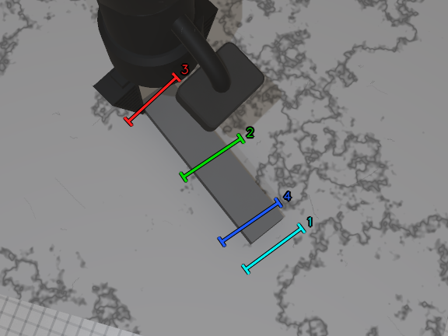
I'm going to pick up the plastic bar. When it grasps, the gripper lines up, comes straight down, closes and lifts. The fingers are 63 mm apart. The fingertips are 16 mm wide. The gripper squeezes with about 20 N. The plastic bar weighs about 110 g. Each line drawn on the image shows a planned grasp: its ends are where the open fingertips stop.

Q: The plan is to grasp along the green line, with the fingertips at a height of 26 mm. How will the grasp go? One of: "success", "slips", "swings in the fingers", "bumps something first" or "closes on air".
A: closes on air
